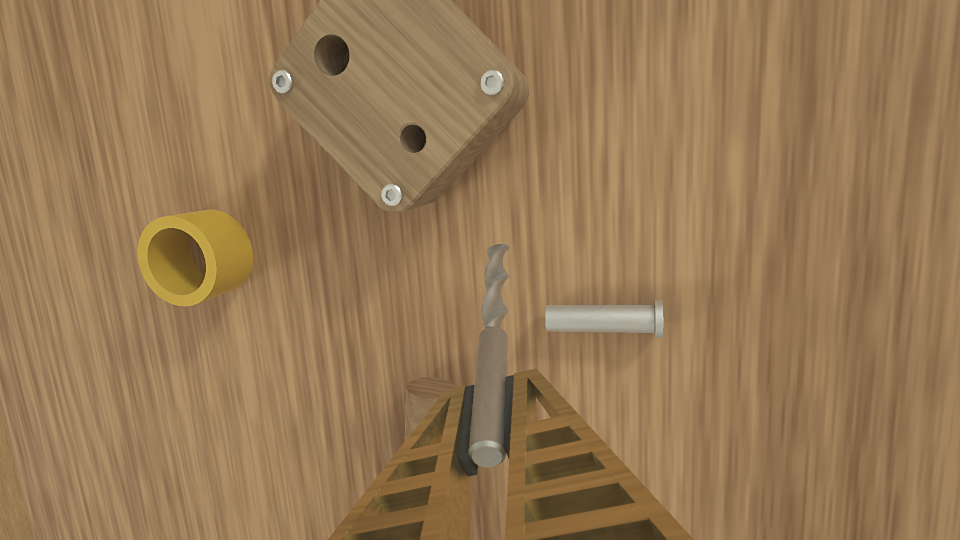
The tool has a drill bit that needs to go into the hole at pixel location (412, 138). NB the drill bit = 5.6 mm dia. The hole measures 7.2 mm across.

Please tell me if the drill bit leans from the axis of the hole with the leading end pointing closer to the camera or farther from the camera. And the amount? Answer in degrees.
Farther, 6°
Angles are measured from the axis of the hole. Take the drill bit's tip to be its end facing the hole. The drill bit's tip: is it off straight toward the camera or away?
Away, by 6°.
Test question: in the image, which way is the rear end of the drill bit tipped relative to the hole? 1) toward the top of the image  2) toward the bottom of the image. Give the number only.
2
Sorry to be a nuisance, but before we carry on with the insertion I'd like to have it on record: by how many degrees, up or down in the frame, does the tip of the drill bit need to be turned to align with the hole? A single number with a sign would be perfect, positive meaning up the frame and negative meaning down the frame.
-20°
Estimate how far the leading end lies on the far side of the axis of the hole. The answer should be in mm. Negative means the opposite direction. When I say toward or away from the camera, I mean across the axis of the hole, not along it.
-16.7
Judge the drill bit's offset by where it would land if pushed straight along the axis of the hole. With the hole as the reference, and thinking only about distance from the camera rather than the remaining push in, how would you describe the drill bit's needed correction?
Further from the camera
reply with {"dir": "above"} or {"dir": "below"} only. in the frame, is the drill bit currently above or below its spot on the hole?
{"dir": "below"}
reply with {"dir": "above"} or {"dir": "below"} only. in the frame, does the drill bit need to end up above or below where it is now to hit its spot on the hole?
{"dir": "above"}
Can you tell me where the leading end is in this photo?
(498, 248)
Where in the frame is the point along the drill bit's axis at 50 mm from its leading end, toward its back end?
(490, 385)
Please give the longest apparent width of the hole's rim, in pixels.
29 px
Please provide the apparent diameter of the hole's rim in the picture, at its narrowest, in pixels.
26 px
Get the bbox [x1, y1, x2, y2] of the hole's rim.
[399, 124, 425, 152]
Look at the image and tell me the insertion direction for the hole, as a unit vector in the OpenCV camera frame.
[0.24, -0.23, 0.95]
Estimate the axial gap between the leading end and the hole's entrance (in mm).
8.9 mm
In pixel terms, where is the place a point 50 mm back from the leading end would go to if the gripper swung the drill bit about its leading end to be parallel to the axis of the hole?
(433, 301)
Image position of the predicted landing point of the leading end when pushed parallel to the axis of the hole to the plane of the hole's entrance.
(505, 242)
